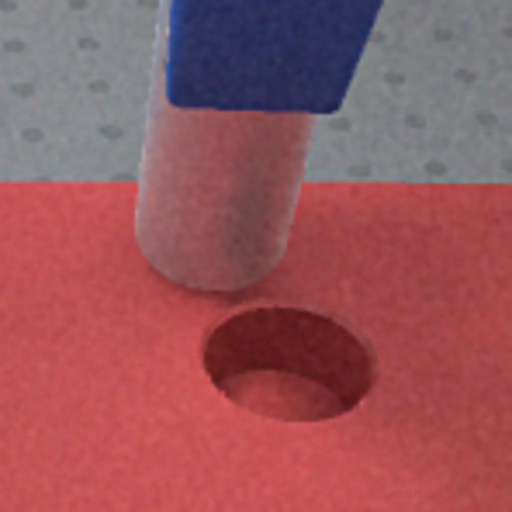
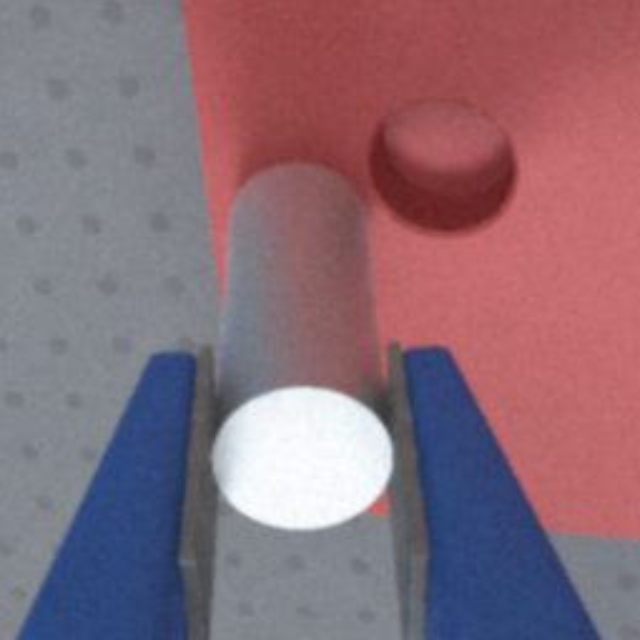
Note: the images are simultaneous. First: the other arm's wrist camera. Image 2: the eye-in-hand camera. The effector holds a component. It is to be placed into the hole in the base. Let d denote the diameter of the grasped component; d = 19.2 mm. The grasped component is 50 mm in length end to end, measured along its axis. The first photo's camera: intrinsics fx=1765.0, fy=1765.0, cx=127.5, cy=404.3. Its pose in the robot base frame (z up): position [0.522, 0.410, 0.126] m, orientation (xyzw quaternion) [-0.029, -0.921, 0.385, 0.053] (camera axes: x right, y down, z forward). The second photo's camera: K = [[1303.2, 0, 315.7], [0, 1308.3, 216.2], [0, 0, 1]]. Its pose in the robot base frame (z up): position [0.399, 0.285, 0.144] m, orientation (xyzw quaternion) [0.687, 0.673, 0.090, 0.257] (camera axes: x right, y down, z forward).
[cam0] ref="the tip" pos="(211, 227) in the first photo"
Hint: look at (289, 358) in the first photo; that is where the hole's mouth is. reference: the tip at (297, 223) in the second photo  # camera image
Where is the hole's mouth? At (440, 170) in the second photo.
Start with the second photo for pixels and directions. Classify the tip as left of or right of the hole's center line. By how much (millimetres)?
left, 15.5 mm
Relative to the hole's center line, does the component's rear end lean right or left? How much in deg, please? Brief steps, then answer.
Tip at (297, 223)
50 mm back along its center line: (302, 459)
If it were straight, that would be at (188, 448)
The difference has a component of 110.3 px right
At about 9.35 px/mm, that's 110.3 / 9.35 = 11.8 mm
Its rear end leans asin(11.8 / 50) = 14° that way, so its tip points left
Answer: right, 14°
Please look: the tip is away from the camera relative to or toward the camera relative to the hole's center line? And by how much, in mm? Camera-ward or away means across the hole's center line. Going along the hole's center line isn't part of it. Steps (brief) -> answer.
The second photo: tip at (297, 223), hole at (440, 170)
The first photo: tip at (211, 227), hole at (289, 358)
Let g be the gap along the axis, d the offset away from the second photo's camera, and s the offset to the right in the second photo
s ≈ -15.5 mm
In the second photo it looks 13.1 mm out along the axis: 0.47 g + 0.88 d + 0.08 s = 13.1
In the first photo it looks 14.2 mm out along the axis: 0.74 g + 0.08 d - 0.67 s = 14.2
Solving: g = 3.6 mm, d = 14.4 mm
Answer: away, 14.4 mm
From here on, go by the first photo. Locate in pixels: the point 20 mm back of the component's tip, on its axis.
(229, 122)
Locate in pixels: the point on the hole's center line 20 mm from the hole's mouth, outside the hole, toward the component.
(314, 225)
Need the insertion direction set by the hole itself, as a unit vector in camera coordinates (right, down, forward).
[-0.07, 0.71, 0.70]
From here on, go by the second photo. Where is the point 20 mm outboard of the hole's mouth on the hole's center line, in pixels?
(417, 242)
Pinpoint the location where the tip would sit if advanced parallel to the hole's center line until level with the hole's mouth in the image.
(303, 210)
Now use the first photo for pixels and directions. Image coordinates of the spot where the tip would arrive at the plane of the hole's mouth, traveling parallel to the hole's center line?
(208, 251)
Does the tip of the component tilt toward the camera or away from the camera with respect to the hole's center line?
away
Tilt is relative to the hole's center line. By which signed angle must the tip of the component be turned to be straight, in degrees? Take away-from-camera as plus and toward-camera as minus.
-14°
